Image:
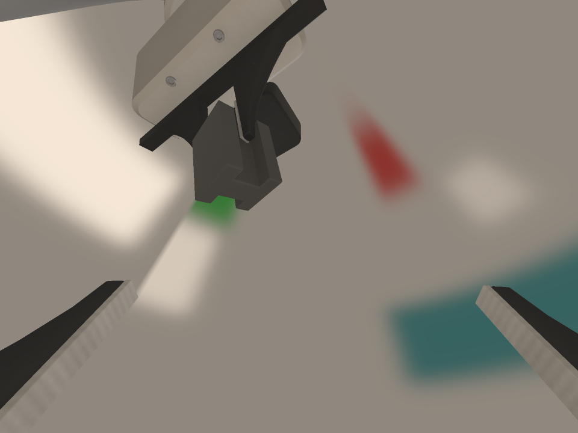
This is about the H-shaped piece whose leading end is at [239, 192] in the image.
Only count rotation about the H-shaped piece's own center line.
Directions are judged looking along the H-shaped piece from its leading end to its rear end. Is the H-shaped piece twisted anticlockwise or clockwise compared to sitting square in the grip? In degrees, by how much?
Anticlockwise, 16°
